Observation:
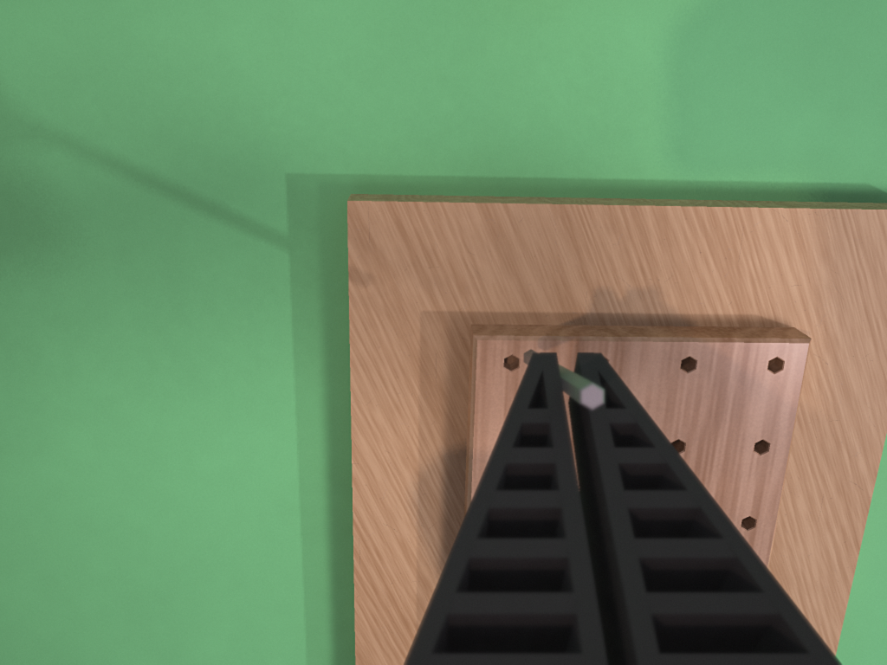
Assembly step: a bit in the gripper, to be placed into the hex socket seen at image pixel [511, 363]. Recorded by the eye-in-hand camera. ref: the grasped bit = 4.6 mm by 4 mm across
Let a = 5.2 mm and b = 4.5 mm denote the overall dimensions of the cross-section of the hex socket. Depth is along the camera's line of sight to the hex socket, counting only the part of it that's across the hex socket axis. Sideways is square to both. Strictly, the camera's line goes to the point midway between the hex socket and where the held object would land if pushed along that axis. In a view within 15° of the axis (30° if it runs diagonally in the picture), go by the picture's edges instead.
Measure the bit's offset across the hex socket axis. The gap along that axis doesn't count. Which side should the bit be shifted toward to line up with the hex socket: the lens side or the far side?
the far side
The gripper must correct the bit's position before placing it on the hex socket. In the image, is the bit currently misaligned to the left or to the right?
To the right
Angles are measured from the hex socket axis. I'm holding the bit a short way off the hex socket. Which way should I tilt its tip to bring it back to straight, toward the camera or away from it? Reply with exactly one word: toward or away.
toward
